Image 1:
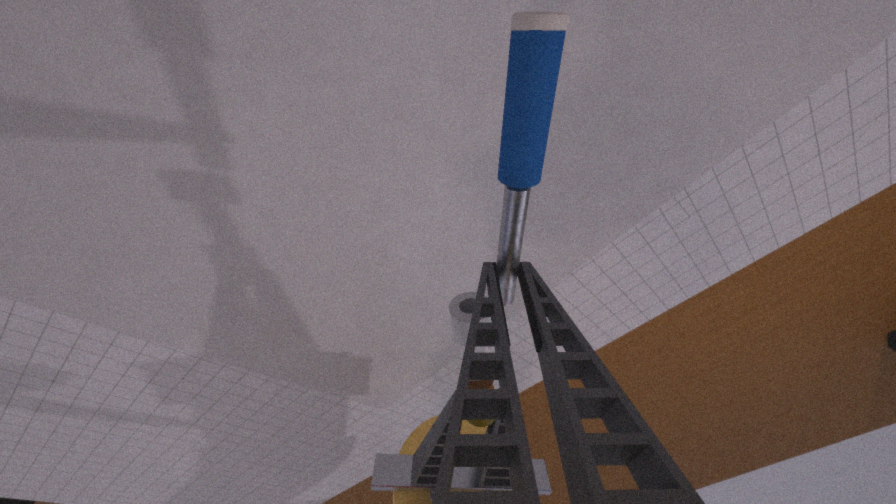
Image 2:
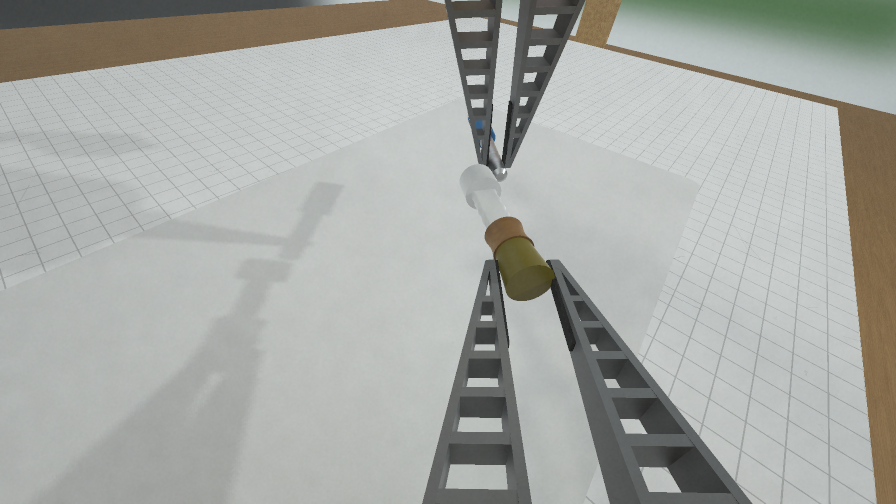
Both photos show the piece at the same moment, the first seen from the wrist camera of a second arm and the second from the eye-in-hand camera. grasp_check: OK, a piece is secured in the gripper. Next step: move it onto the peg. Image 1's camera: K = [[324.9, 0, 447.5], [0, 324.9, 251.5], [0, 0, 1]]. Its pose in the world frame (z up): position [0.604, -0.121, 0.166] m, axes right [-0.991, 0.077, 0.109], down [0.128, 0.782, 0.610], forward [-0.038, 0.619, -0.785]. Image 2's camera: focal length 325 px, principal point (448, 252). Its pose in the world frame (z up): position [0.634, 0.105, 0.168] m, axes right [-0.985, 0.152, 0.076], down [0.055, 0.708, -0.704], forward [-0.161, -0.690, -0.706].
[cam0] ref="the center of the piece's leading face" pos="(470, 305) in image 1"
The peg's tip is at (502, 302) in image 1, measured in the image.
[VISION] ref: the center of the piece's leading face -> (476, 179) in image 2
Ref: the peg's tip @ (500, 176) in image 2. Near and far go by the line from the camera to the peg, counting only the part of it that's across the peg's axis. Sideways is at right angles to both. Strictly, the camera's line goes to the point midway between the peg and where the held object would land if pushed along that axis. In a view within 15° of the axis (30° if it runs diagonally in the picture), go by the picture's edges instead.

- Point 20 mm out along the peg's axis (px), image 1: (497, 338)
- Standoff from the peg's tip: 1.7 mm
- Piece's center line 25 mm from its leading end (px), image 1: (474, 349)
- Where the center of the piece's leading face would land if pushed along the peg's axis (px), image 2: (475, 178)
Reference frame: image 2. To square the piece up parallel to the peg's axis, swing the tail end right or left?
Left
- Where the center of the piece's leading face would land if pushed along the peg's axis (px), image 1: (470, 302)
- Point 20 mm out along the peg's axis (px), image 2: (508, 198)
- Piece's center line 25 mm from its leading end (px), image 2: (490, 207)
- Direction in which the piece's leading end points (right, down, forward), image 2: [-0.18, -0.64, 0.74]
